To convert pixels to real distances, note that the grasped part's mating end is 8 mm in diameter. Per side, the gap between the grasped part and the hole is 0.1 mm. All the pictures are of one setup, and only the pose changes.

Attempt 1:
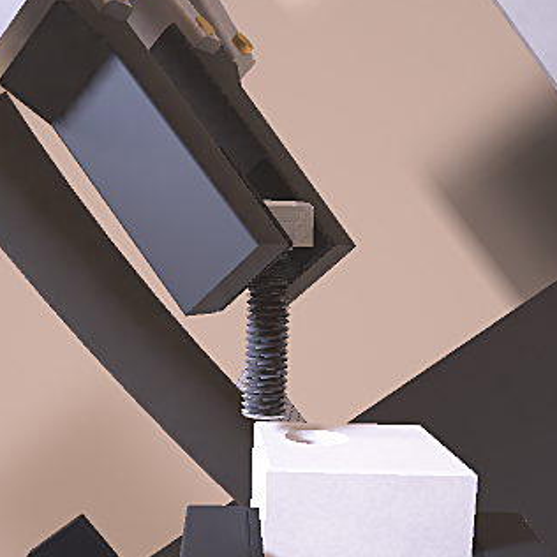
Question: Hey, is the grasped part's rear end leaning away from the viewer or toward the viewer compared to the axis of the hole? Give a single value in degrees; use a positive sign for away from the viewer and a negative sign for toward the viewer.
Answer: 0.0

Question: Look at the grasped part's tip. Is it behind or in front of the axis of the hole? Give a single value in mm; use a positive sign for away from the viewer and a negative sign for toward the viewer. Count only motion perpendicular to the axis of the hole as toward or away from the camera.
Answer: 4.9

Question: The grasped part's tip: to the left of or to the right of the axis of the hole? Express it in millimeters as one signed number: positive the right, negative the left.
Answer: -9.2

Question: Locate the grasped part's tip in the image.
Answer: [264, 415]

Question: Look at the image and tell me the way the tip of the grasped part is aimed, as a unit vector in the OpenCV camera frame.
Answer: [-0.02, 0.99, 0.17]

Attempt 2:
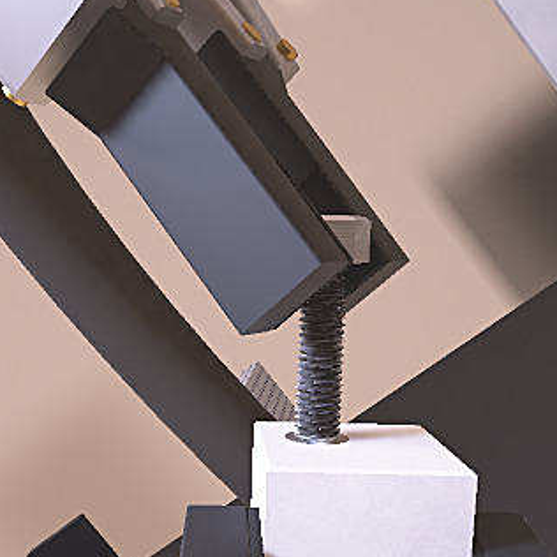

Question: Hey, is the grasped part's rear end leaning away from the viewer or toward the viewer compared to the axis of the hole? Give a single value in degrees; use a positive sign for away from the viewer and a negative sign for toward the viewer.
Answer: 0.0

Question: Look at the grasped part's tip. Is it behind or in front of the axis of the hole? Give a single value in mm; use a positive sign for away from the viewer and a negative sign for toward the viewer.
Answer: 0.0

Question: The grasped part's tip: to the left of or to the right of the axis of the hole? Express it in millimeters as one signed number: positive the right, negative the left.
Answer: 0.0

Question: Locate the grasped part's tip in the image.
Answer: [316, 436]

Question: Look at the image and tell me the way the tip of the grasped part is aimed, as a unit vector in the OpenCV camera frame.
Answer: [-0.02, 0.99, 0.17]

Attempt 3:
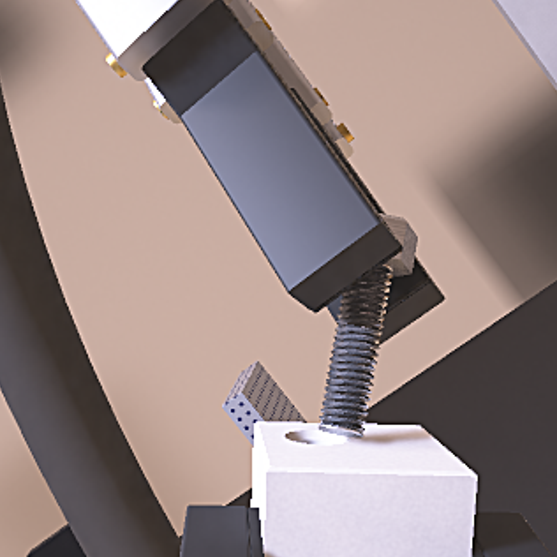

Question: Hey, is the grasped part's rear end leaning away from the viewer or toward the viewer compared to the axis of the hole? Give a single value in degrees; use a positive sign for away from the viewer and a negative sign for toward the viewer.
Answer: 19.2

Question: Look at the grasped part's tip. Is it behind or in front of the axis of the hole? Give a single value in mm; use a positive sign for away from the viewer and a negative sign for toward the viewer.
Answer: -2.2

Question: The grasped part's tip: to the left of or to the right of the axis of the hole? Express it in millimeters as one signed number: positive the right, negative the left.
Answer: 3.9

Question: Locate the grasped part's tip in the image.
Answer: [340, 433]

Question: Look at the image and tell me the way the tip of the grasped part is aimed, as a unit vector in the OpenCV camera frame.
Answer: [-0.20, 0.97, -0.14]

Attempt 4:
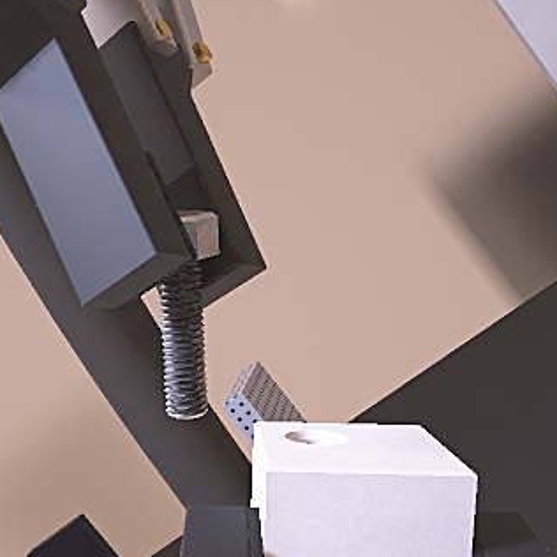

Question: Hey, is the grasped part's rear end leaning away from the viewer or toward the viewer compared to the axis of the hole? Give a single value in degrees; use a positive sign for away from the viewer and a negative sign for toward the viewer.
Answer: -7.2

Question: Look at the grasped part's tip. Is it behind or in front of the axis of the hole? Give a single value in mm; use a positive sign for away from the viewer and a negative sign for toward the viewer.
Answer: 14.1

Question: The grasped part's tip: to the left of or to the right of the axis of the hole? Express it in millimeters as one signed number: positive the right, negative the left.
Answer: -23.1

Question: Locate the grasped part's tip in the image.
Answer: [187, 412]

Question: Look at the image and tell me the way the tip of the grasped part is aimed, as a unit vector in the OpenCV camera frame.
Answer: [0.05, 0.96, 0.29]

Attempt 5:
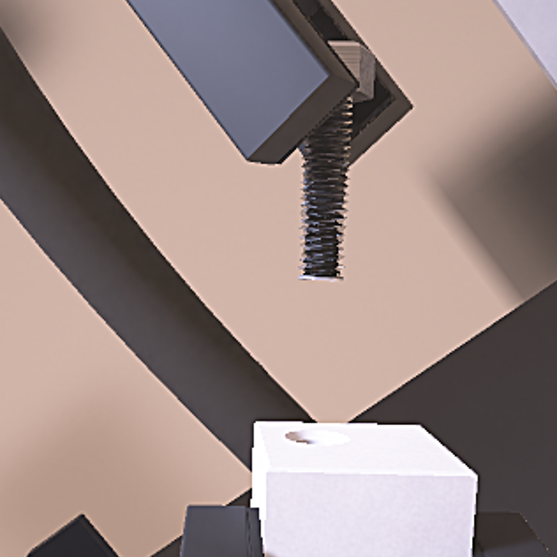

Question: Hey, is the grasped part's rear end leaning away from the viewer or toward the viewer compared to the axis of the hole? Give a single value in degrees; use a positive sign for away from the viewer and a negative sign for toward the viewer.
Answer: 1.5

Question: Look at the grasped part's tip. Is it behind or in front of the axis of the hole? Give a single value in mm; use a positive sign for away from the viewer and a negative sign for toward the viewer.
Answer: 1.7

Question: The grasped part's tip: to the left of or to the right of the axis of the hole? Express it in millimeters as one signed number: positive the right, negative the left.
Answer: -0.6

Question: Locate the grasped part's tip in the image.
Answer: [320, 280]

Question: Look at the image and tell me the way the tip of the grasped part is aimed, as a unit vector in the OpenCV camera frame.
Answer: [-0.02, 0.99, 0.14]

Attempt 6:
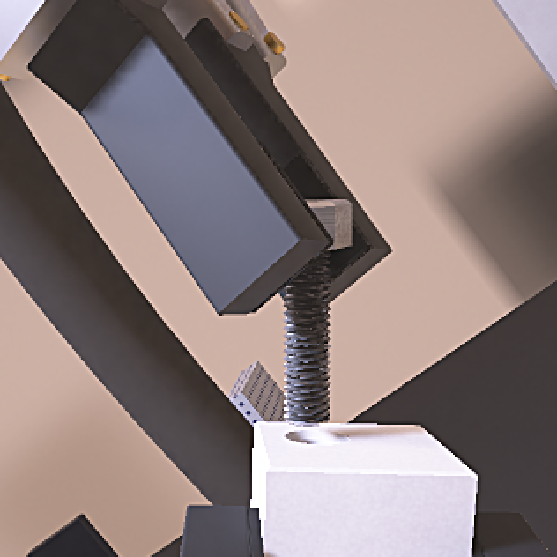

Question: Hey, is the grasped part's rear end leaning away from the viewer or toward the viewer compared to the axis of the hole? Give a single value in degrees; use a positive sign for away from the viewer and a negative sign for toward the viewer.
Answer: -4.7

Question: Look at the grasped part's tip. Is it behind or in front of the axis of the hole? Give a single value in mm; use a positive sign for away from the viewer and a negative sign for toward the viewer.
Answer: 1.0

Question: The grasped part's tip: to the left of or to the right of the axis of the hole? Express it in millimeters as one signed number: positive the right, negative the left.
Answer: -1.8

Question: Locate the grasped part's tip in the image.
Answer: [306, 420]

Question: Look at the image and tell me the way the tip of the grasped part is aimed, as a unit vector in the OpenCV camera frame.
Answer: [0.03, 0.97, 0.24]

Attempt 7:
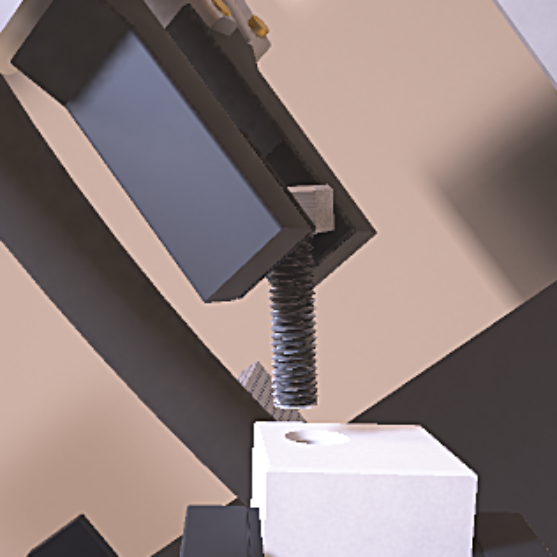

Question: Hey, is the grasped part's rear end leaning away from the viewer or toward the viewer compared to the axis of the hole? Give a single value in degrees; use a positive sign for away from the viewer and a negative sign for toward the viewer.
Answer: -3.8

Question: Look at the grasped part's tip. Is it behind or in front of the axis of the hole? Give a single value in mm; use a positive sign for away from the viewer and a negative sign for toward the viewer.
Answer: 3.2

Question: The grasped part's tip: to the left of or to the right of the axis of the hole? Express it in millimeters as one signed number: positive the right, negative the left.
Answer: -3.9

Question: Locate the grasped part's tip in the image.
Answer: [295, 404]

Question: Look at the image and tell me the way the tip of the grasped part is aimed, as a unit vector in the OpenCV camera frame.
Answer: [0.06, 0.97, 0.22]

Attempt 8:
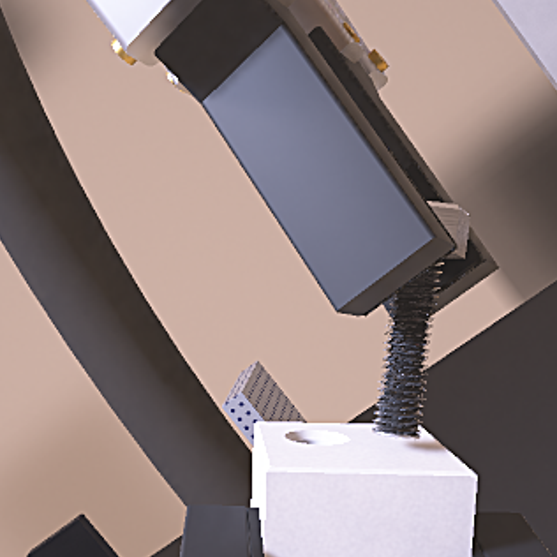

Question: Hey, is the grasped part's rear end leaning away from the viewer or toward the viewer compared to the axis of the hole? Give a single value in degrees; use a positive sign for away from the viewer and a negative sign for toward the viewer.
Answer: 6.3

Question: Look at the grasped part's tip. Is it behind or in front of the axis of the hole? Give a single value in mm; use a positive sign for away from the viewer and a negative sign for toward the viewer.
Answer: -4.6

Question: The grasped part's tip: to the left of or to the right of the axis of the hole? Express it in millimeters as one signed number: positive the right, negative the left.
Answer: 12.8

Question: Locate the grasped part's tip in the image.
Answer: [395, 435]

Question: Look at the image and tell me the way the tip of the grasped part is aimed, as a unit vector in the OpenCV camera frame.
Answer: [-0.11, 0.99, 0.07]
